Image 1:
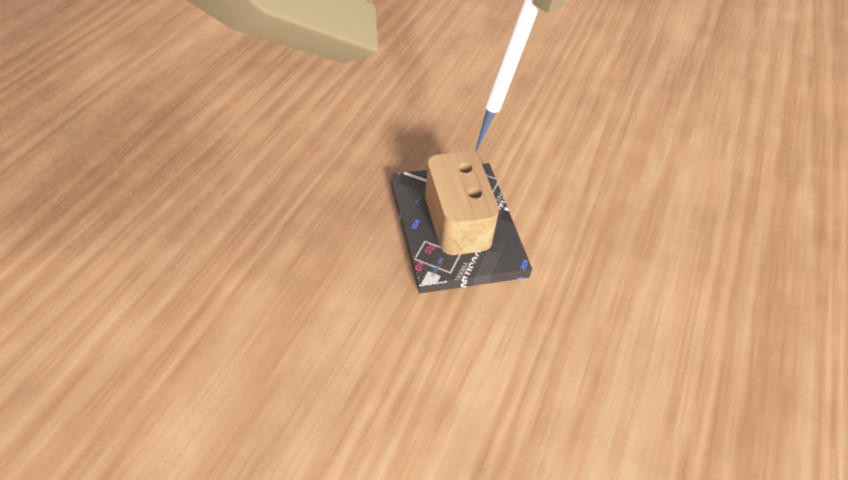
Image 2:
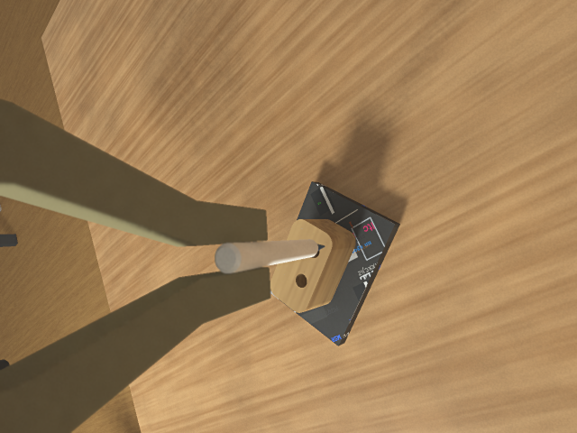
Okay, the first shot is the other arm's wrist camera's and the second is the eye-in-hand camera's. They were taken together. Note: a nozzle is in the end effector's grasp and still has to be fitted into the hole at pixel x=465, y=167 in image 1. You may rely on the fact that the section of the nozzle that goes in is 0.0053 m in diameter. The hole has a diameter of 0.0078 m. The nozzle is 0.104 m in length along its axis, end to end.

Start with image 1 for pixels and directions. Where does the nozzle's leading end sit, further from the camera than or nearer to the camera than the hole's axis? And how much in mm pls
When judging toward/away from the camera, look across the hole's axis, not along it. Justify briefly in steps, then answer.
Image 1: tip at [476, 151], hole at [465, 167]
Image 2: tip at [324, 246], hole at [313, 250]
Let g be the gap along the axis, d the offset away from image 1's camera, and s the offset to the right in image 1
s ≈ 4.3 mm
In image 1 it looks 9.6 mm out along the axis: 0.73 g + 0.68 d - 0.01 s = 9.6
In image 2 it looks -5.6 mm out along the axis: 0.56 g - 0.68 d - 0.47 s = -5.6
Solving: g = 4.7 mm, d = 9.1 mm
Answer: 9.1 mm further
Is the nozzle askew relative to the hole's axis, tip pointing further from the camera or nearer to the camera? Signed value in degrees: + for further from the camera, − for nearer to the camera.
-15
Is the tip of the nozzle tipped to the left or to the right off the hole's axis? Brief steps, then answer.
Tip at [476, 151]
50 mm back along its center line: [508, 64]
If it were straight, that would be at [488, 72]
The difference has a component of 18.7 px to the right
At about 2.08 px/mm, that's 18.7 / 2.08 = 9.0 mm
Its rear end leans asin(9.0 / 50) = 10° that way, so its tip points to the left
Answer: Left
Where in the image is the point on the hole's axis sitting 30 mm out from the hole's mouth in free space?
[471, 123]
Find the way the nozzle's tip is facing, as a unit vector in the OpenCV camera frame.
[-0.27, 0.77, 0.58]
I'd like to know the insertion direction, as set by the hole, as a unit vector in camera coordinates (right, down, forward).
[-0.06, 0.64, 0.77]
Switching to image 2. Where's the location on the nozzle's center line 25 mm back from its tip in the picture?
[310, 248]
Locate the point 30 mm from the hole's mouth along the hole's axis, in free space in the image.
[278, 255]
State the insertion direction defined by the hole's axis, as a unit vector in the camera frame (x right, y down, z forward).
[0.61, 0.00, 0.79]
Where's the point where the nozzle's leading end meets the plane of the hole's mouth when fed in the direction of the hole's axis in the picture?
[328, 245]
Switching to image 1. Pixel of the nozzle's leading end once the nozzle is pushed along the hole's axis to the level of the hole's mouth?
[474, 157]
